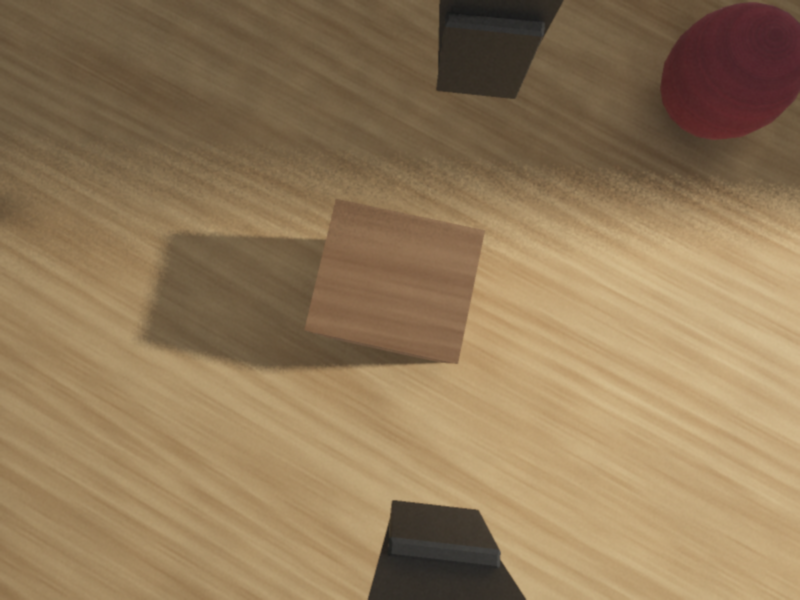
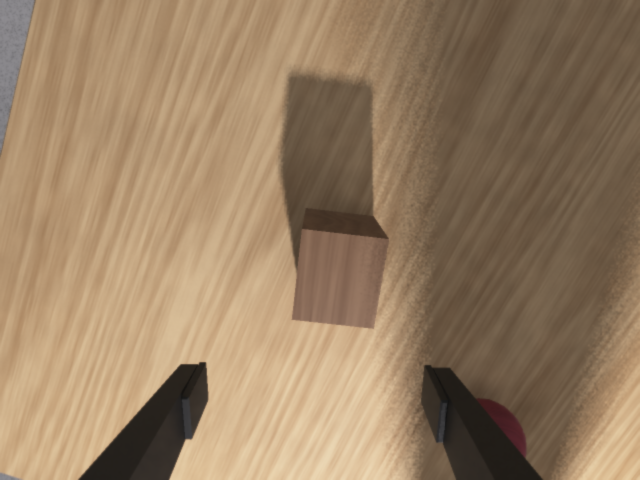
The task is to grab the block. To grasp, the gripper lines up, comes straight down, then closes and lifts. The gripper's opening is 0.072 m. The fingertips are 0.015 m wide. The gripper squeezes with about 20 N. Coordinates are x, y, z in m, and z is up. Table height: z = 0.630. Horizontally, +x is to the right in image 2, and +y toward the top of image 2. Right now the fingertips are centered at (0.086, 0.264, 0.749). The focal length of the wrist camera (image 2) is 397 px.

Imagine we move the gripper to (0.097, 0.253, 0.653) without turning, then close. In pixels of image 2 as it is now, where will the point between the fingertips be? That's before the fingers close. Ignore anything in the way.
(335, 299)

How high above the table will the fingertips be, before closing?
0.023 m

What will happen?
It's held firmly, and lifts cleanly.
